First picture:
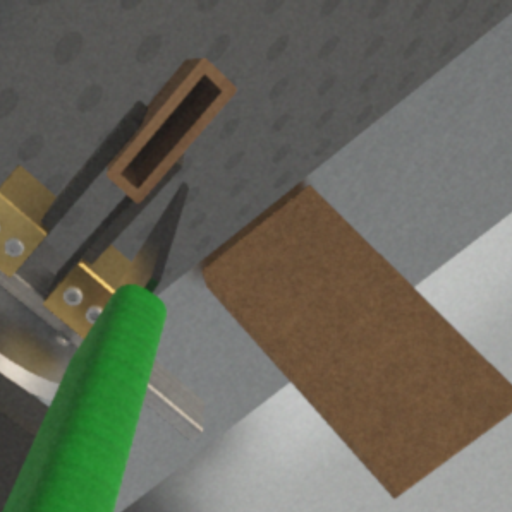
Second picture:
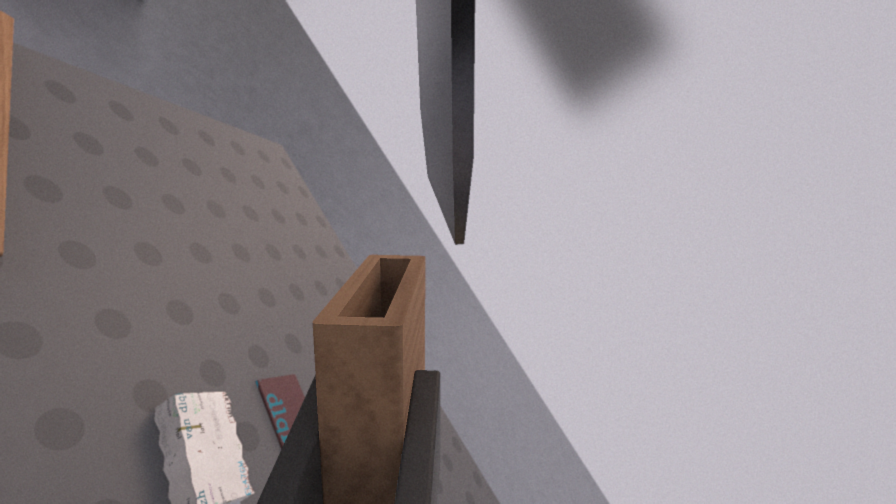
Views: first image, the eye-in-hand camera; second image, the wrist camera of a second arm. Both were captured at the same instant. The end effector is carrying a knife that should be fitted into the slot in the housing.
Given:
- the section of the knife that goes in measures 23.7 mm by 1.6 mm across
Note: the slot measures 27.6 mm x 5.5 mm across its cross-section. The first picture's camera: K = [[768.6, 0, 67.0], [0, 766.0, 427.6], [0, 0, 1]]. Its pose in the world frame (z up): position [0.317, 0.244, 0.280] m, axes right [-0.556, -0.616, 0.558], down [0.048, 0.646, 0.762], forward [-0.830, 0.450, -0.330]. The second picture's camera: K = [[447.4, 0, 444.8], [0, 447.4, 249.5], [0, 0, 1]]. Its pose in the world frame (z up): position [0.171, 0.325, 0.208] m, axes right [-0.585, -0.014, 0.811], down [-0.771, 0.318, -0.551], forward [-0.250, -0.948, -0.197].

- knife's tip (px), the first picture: (159, 221)
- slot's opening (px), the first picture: (170, 133)
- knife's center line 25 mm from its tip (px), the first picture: (143, 265)
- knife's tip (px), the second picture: (442, 204)
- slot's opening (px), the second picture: (381, 281)
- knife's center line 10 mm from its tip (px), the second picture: (440, 107)
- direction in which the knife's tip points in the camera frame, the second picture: [0.02, 0.89, 0.45]
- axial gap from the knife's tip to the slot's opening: 13 mm
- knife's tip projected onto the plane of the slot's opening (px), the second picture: (441, 321)
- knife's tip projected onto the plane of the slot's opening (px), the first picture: (156, 210)
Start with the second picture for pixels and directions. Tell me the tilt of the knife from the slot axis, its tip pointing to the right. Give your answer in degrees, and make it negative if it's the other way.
3
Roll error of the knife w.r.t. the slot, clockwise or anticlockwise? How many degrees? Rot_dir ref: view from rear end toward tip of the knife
anticlockwise, 11°
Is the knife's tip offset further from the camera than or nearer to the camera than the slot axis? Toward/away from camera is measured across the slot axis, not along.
nearer
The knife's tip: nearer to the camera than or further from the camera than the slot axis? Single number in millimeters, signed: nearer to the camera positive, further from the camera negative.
15
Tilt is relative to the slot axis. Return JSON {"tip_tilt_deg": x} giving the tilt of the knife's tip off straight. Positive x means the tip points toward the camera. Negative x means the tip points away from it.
{"tip_tilt_deg": -13}
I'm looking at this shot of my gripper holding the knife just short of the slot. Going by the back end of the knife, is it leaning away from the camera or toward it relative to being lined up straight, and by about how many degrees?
Toward the camera, 13°
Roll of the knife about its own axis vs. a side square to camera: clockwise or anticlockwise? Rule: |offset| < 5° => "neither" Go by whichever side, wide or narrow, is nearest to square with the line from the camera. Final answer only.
anticlockwise
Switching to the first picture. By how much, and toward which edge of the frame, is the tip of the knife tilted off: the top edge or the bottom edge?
9° toward the top edge
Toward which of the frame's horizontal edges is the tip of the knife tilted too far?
Toward the top edge
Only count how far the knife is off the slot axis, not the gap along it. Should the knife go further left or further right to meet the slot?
right
